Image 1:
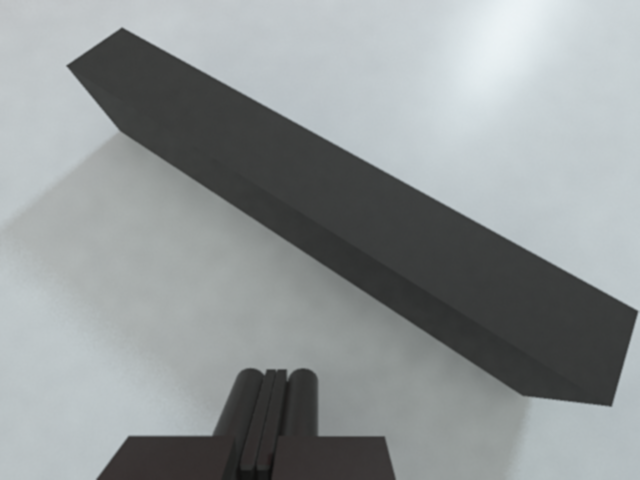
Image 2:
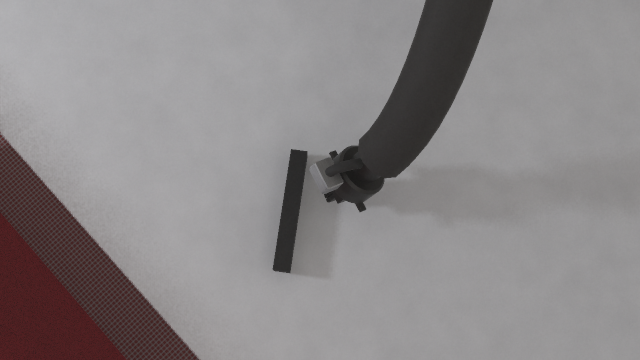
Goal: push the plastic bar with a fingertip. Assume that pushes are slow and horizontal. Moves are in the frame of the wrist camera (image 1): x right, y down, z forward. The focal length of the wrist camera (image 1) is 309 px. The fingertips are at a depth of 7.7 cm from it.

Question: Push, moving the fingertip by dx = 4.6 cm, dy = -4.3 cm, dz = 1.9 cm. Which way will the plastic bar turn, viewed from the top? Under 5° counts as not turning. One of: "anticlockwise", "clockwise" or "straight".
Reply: anticlockwise

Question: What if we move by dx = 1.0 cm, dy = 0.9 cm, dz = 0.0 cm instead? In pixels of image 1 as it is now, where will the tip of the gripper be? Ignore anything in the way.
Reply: (318, 437)

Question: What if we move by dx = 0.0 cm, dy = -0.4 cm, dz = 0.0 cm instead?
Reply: (277, 386)
